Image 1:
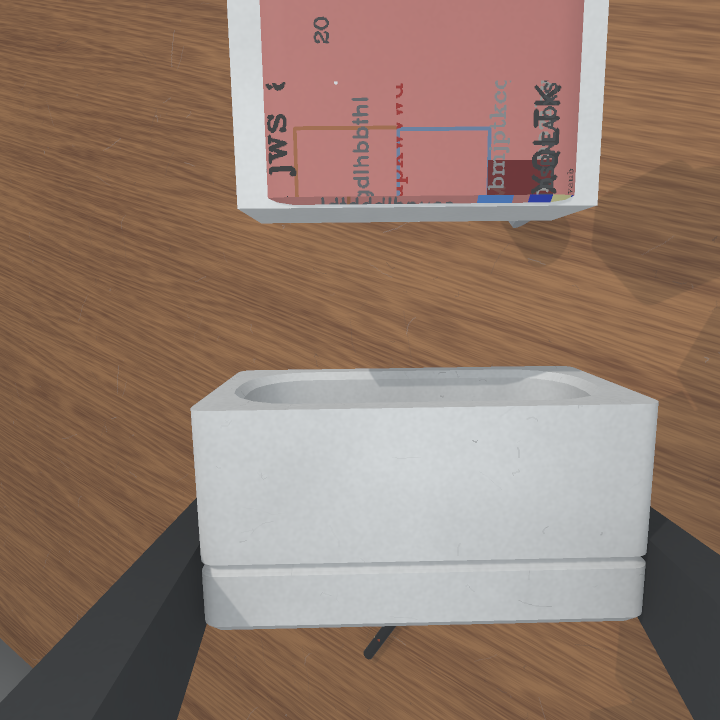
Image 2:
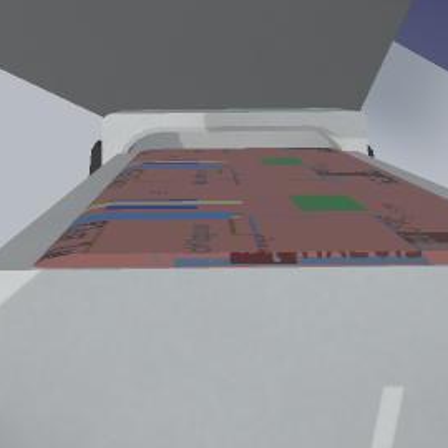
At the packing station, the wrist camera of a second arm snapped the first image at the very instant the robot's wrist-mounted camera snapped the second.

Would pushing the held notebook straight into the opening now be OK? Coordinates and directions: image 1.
Yes. It's lined up and straight, so push it straight in.

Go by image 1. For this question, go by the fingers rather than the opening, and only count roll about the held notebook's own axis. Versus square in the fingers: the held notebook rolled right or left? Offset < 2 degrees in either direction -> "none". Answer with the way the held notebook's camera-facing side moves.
none

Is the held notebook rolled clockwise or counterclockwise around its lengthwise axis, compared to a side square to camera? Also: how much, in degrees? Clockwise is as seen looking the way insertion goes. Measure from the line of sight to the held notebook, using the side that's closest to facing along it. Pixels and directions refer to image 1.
6 degrees counterclockwise
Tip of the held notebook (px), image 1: (415, 215)
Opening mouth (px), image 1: (414, 384)
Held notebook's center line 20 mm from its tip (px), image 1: (415, 88)
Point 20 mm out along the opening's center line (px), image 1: (415, 270)
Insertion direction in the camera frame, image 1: [0.01, 0.99, 0.16]
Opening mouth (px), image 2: (235, 179)
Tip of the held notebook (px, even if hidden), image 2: (240, 193)
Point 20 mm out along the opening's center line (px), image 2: (238, 188)
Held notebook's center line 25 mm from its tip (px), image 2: (246, 209)
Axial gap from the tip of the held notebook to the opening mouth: 29 mm
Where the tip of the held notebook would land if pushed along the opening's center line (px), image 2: (235, 179)
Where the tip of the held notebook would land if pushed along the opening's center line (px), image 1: (414, 384)

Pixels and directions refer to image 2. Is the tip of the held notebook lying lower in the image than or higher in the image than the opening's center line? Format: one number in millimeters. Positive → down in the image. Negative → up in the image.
0
